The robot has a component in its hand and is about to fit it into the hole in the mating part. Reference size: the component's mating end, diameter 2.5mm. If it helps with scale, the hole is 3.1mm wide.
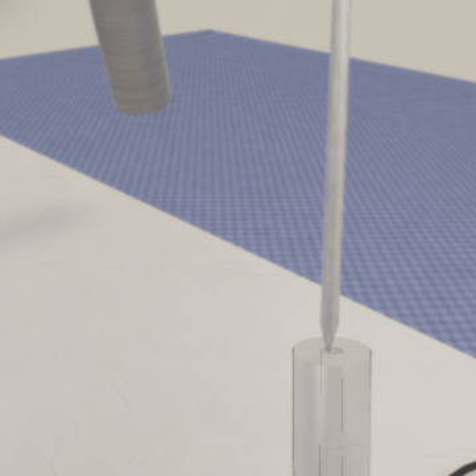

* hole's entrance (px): (331,350)
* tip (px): (328,351)
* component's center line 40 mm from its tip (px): (339,50)
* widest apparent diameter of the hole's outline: 23 px
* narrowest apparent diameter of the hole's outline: 8 px
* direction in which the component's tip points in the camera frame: [-0.03, 1.00, 0.06]
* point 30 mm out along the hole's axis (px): (333,128)
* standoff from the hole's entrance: 0.2 mm
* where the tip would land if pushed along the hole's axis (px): (328,352)
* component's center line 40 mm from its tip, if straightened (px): (330,49)
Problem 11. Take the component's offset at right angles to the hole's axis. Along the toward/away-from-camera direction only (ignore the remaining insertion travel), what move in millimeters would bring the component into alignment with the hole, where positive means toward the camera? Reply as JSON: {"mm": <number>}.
{"mm": -0.8}
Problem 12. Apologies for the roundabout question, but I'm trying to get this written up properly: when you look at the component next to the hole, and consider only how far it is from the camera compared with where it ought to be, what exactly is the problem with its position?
It's too close to the camera
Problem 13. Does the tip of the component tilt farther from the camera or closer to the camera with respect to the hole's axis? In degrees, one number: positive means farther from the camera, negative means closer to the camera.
-1
